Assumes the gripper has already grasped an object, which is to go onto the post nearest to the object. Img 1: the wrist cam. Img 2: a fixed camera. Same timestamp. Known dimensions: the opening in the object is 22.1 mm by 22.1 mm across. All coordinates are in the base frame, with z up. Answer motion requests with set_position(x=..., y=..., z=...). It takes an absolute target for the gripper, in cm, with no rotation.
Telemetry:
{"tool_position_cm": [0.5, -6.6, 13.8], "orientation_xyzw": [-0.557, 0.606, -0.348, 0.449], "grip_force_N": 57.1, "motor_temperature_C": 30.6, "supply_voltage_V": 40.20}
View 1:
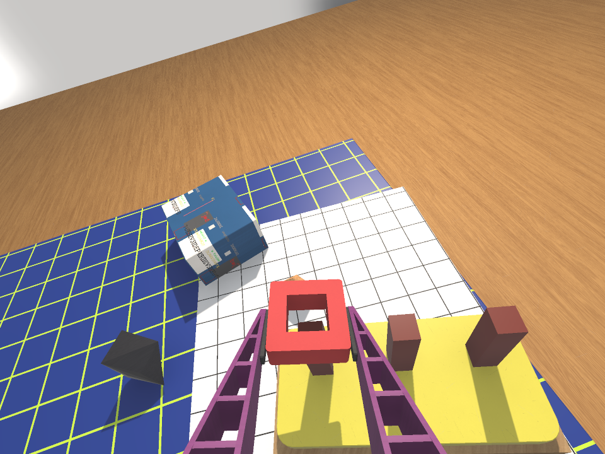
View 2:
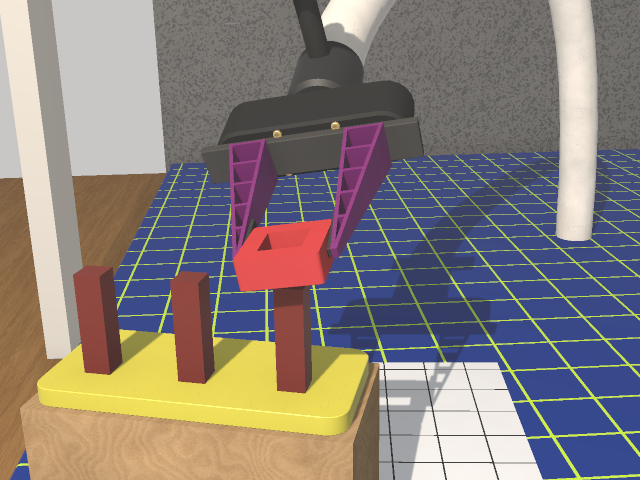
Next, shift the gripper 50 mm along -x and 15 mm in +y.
set_position(x=-4.5, y=-5.1, z=13.8)
